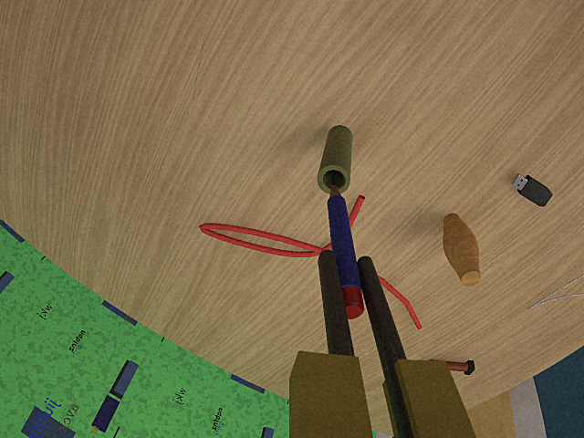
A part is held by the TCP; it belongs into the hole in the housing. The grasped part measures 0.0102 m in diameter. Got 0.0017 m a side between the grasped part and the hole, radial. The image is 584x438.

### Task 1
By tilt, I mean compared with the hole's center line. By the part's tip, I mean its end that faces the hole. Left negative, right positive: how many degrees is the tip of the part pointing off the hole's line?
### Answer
-9°
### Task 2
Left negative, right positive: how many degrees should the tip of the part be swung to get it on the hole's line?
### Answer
9°
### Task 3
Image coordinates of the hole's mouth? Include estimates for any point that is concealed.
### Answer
[333, 180]
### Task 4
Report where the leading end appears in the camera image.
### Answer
[333, 181]
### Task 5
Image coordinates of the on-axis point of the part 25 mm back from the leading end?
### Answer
[336, 203]
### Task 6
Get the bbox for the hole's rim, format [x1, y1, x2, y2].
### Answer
[322, 170, 344, 189]
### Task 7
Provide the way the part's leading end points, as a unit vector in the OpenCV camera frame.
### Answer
[0.03, -0.57, 0.82]
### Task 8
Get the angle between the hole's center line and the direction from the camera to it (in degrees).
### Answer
28
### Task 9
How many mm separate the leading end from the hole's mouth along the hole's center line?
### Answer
2.3 mm
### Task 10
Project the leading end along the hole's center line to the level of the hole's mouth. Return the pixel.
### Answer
[333, 180]
